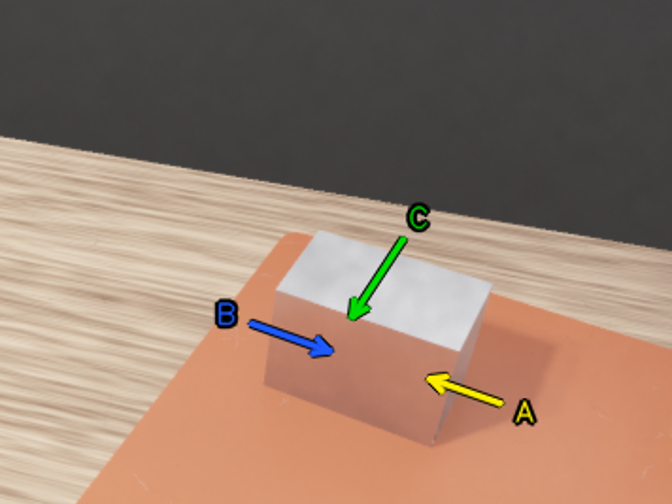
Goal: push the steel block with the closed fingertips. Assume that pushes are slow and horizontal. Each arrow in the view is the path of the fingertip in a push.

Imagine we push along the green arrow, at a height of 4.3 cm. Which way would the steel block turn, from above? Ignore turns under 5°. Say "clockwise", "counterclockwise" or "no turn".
counterclockwise
